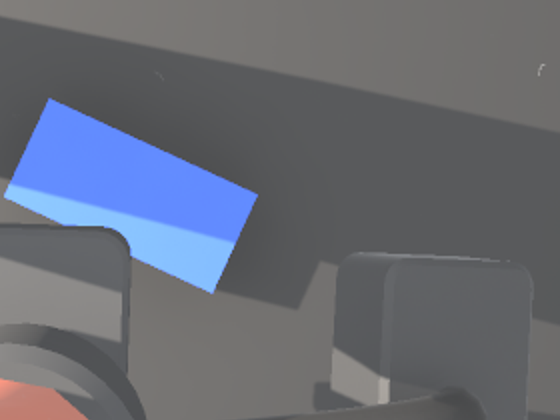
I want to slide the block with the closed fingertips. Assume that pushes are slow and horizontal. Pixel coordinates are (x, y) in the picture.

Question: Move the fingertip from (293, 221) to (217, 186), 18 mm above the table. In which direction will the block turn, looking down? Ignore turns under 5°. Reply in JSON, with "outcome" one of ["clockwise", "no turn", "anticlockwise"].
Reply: {"outcome": "anticlockwise"}
